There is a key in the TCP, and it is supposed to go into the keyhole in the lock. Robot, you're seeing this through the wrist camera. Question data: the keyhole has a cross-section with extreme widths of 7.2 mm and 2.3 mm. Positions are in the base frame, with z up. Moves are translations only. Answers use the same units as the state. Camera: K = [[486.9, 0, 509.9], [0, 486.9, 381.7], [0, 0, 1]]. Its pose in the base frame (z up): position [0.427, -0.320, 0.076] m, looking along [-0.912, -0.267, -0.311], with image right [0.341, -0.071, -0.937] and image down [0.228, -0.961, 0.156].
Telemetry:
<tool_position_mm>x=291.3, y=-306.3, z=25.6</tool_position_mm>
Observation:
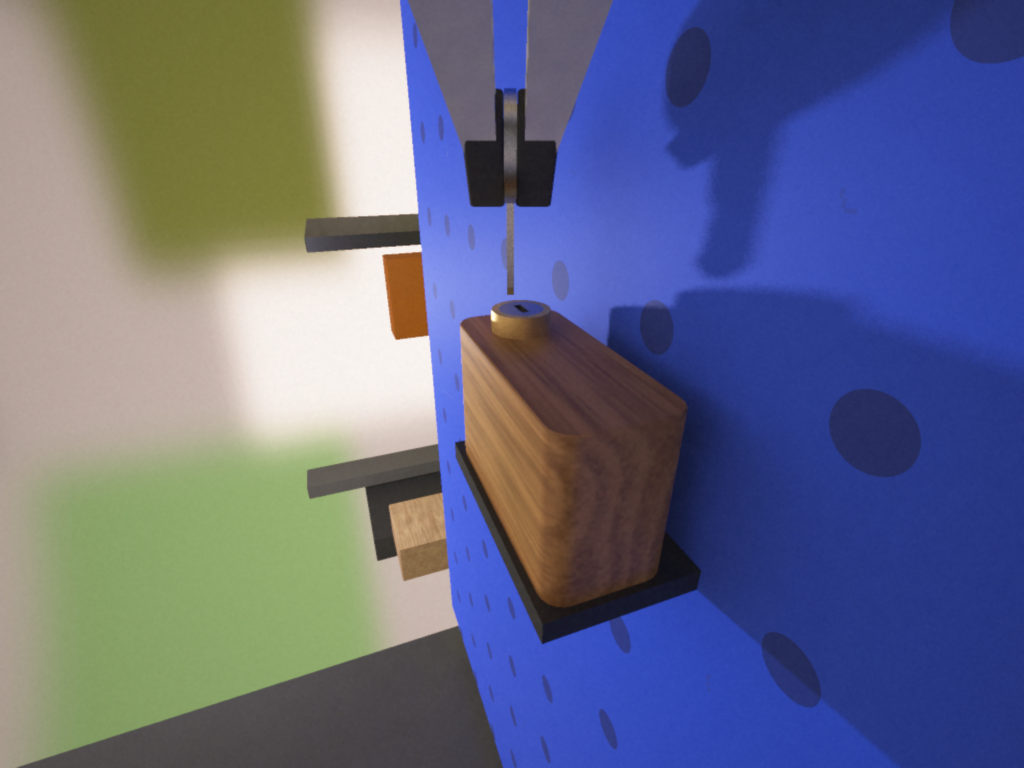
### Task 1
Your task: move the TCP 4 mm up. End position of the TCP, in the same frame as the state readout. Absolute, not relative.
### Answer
x=291.3, y=-306.3, z=29.6
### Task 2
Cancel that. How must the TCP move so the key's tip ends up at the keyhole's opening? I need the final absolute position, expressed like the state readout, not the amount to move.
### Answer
x=299.5, y=-310.0, z=25.5
